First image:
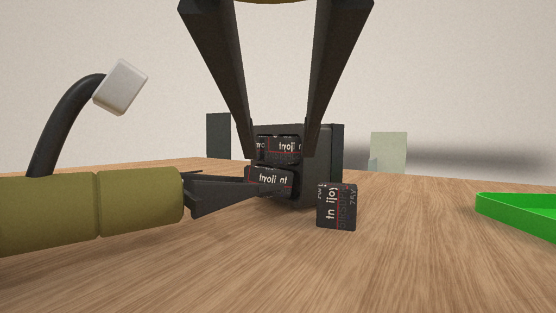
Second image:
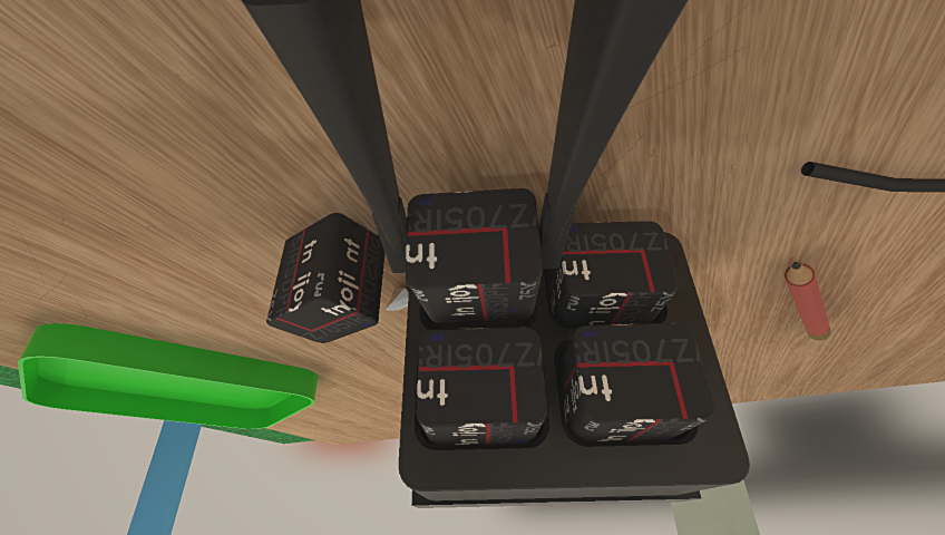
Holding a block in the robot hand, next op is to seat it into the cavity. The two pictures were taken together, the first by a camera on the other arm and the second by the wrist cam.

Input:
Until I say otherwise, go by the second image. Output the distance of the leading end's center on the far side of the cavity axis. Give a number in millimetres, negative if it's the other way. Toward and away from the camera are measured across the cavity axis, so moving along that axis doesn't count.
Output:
-2.5

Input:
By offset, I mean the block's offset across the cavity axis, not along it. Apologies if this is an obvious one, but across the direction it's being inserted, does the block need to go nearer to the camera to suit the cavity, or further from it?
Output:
further

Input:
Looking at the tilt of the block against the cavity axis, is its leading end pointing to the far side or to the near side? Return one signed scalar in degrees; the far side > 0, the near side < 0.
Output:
10

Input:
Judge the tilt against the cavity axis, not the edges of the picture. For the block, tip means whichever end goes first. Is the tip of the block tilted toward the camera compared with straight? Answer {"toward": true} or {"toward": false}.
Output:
{"toward": false}

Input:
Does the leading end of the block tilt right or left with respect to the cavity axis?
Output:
right

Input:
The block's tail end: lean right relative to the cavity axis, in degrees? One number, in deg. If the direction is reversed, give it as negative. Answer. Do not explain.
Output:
-3
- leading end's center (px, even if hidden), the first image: [281, 182]
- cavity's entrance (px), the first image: [287, 183]
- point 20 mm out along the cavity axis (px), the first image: [275, 185]
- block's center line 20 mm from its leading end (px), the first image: [269, 181]
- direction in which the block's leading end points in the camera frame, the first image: [0.74, 0.13, 0.66]
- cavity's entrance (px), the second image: [477, 287]
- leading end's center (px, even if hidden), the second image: [479, 281]
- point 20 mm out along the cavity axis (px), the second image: [477, 264]
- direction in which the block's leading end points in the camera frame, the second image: [0.07, 0.35, 0.93]
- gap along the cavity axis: 9.8 mm
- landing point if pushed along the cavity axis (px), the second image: [479, 292]
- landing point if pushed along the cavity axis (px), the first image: [286, 182]
